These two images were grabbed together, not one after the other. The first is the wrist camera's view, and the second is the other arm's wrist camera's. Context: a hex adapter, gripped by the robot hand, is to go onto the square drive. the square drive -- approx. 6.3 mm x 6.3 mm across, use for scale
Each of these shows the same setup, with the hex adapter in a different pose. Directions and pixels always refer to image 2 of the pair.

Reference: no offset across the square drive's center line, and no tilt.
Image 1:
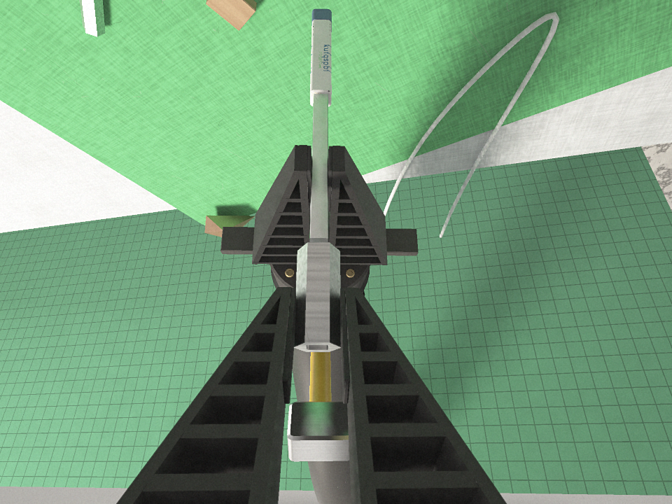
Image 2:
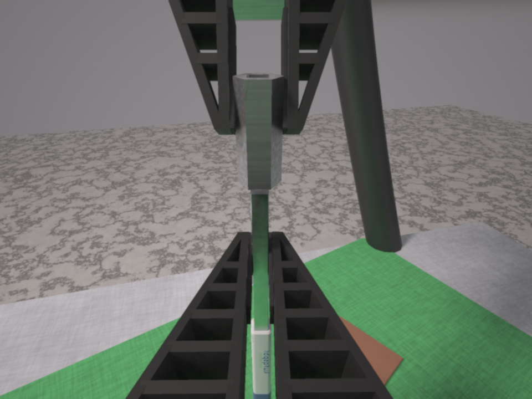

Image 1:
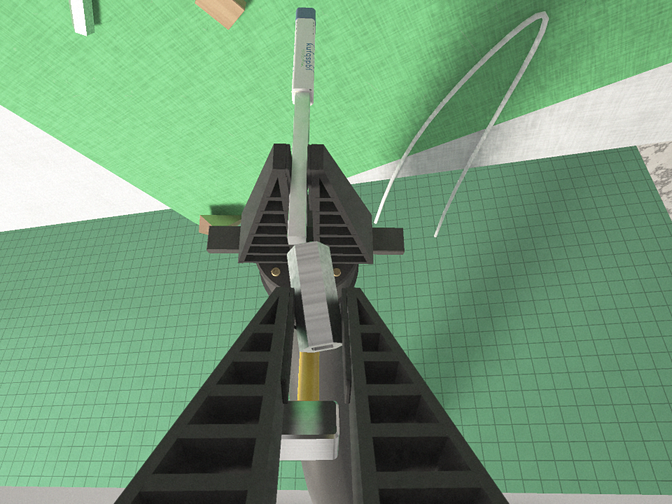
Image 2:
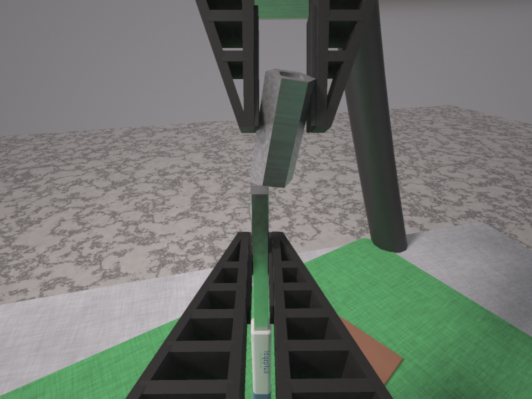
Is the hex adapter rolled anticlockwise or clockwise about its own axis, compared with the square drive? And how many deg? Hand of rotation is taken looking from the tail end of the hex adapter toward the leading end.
5.0 degrees anticlockwise

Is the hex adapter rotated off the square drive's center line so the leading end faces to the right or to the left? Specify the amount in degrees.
9.1 degrees left

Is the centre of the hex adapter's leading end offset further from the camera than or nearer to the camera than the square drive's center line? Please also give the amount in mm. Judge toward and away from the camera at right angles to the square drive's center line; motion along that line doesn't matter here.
1.1 mm further
